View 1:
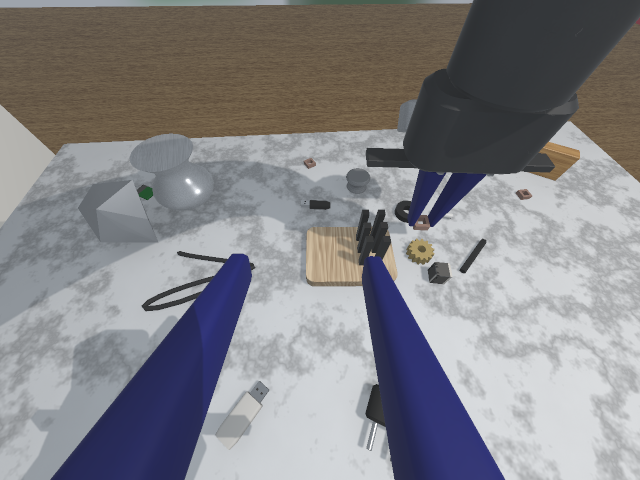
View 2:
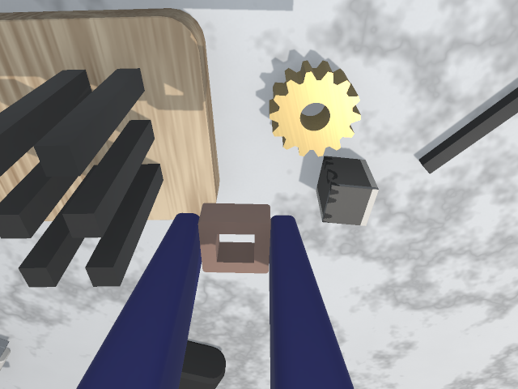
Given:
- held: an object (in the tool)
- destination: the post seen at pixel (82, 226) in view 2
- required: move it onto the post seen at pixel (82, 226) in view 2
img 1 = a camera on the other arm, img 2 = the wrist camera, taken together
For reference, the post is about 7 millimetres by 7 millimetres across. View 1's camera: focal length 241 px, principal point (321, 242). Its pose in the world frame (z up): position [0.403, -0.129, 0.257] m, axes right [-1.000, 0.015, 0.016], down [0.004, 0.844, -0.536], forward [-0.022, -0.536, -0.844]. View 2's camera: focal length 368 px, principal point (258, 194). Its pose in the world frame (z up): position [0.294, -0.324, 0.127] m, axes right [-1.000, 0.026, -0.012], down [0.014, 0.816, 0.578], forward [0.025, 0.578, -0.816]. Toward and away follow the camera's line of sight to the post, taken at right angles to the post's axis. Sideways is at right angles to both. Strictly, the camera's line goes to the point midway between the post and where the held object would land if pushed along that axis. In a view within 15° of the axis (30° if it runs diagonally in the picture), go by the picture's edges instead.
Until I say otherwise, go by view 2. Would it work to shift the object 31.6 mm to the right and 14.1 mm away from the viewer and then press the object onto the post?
Not yet. That move goes the wrong way. Roll the object 2.5° anticlockwise, as seen from its back end. Move the object 31.6 mm to the left and 14.1 mm away from the viewer. Then slide it straight on.
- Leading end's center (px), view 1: (419, 224)
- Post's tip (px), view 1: (384, 225)
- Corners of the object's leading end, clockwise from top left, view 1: (410, 218), (424, 219), (427, 230), (413, 230)
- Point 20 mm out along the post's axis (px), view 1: (389, 212)
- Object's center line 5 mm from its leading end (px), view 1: (421, 221)
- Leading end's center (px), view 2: (236, 228)
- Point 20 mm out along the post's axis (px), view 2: (37, 298)
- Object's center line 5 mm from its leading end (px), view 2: (235, 244)
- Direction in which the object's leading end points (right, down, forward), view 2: [0.01, -0.58, 0.82]
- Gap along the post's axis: 1.1 mm
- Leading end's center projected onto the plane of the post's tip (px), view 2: (237, 225)
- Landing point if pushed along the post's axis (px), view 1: (418, 225)

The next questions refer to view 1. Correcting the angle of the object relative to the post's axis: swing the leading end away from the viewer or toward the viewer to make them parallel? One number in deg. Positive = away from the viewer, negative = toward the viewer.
0.0
